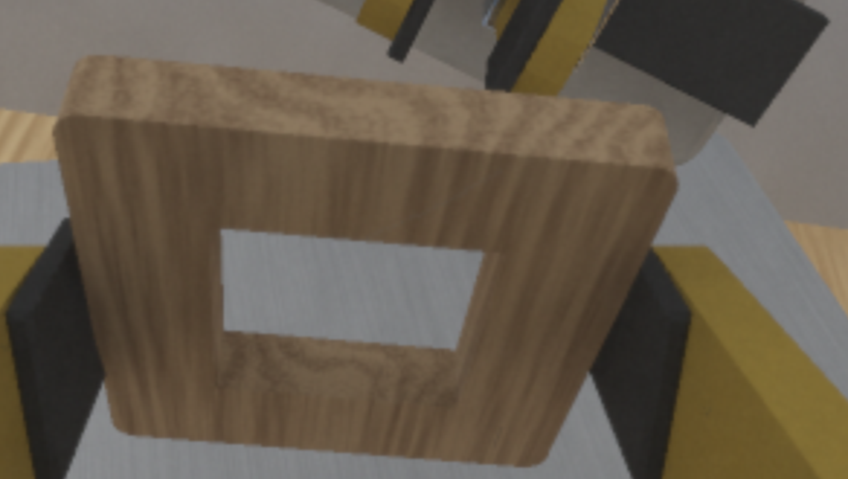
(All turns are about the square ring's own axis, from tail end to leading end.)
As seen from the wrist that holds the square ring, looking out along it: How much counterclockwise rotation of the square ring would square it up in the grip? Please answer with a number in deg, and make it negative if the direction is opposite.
5

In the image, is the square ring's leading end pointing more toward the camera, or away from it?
Away
